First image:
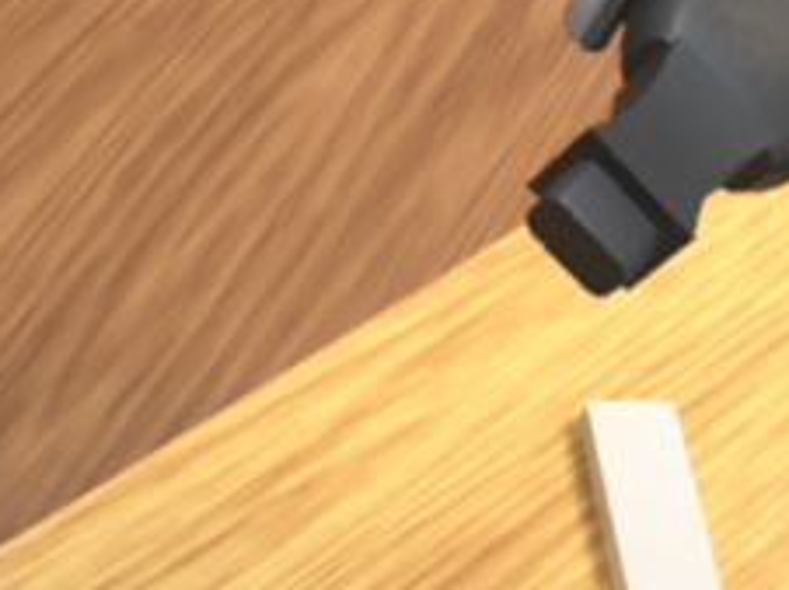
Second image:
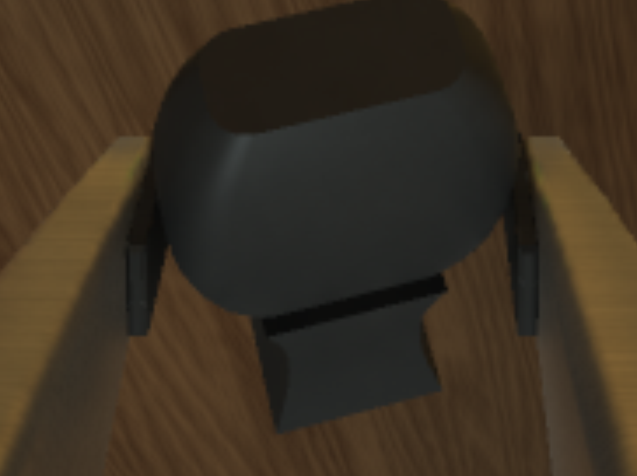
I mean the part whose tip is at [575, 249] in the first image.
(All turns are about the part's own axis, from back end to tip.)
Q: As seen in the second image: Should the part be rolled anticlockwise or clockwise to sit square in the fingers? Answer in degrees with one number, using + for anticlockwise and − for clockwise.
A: -15
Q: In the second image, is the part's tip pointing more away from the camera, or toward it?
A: Away
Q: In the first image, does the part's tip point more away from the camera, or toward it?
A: Toward
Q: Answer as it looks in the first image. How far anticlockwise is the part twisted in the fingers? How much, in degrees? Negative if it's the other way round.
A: -15
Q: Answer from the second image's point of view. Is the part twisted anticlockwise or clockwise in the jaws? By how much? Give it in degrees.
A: Anticlockwise, 15°
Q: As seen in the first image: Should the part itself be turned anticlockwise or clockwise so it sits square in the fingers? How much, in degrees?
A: Anticlockwise, 15°
